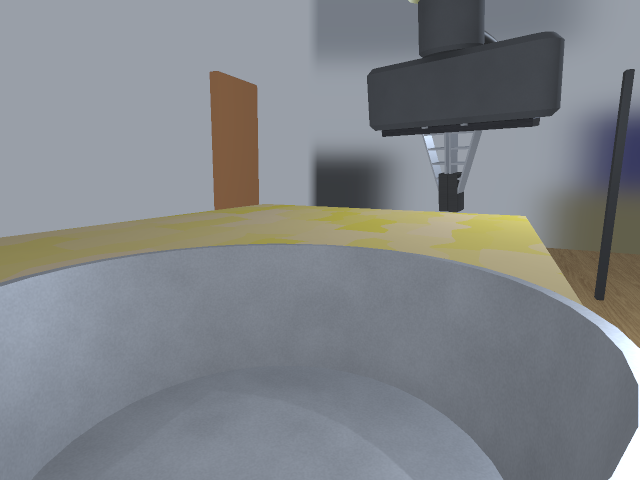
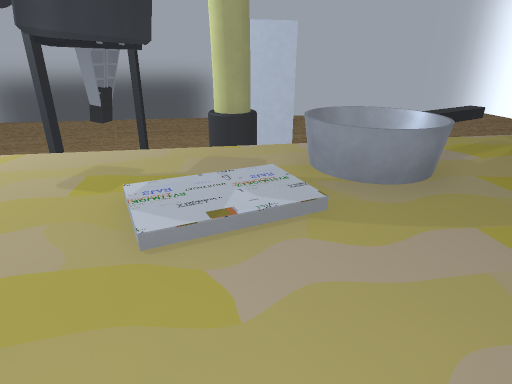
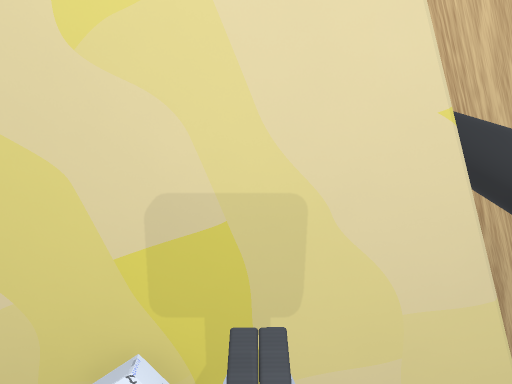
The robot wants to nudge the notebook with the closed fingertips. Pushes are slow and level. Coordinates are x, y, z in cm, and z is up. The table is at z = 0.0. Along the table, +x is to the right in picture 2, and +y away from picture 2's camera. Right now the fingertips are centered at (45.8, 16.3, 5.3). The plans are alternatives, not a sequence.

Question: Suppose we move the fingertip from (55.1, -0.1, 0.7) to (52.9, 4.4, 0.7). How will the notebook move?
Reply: It slides, and turns clockwise by about 20° (seen from above).

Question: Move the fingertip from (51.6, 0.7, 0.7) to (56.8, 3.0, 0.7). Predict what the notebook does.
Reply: It slides, and turns counterclockwise by about 15° (seen from above).

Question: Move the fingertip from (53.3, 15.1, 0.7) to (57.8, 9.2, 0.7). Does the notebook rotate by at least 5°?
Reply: No

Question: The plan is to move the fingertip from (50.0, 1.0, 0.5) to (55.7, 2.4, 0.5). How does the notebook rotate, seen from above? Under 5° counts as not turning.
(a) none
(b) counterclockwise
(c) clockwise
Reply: b

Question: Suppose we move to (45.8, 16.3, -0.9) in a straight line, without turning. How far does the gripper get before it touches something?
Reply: About 5.3 cm

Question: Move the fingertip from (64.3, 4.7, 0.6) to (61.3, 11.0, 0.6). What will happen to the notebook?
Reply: It slides, and turns counterclockwise by about 30° (seen from above).

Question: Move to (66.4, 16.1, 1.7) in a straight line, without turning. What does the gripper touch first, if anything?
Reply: The pan

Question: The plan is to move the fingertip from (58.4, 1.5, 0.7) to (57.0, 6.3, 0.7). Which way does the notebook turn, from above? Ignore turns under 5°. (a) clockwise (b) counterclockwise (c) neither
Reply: a

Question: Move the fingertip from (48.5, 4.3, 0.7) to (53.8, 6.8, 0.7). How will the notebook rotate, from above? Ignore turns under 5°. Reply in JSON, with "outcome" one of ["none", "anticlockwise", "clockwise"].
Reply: {"outcome": "none"}

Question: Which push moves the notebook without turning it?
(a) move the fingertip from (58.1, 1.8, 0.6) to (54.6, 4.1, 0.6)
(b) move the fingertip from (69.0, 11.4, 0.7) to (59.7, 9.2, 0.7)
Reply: (b)

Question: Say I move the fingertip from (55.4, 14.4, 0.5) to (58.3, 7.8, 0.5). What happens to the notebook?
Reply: It slides along with almost no turn.

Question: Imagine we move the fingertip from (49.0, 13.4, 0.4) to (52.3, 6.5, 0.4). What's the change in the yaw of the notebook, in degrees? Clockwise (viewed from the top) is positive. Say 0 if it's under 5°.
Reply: -26

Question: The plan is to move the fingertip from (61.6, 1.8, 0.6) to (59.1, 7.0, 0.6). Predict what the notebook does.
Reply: It slides along with almost no turn.

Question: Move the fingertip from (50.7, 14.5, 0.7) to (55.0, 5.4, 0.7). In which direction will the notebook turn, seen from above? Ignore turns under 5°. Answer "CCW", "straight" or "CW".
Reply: CCW

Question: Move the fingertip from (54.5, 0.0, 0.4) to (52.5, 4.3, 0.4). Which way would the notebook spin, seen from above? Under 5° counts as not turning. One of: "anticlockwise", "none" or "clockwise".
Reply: clockwise

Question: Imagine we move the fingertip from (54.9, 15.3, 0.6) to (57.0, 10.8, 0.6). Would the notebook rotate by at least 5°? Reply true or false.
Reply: false
